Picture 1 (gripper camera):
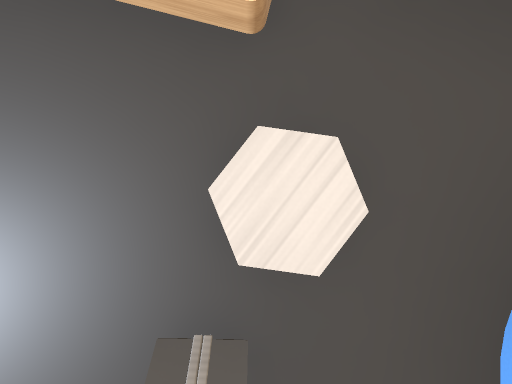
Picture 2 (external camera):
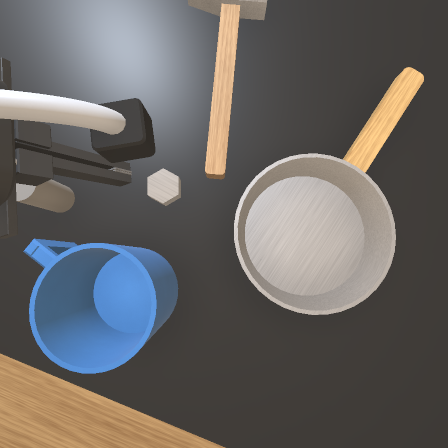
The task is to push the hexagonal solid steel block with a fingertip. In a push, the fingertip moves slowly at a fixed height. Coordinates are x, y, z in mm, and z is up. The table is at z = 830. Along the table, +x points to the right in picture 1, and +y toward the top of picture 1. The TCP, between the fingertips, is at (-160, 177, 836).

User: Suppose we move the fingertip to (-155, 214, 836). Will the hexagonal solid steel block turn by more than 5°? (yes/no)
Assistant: yes
